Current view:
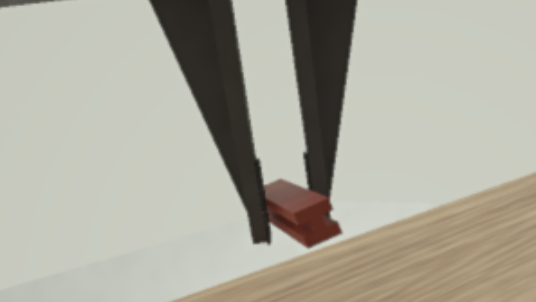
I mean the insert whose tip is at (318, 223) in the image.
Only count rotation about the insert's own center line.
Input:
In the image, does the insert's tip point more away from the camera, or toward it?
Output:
Toward

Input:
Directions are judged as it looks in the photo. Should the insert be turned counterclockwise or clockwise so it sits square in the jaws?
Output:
Clockwise

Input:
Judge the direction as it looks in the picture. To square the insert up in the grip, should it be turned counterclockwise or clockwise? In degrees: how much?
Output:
14 deg clockwise

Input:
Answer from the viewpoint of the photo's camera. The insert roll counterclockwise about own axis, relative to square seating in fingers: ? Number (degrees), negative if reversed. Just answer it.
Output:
+14

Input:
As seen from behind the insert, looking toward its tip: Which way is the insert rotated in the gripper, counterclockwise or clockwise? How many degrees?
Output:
14 deg clockwise
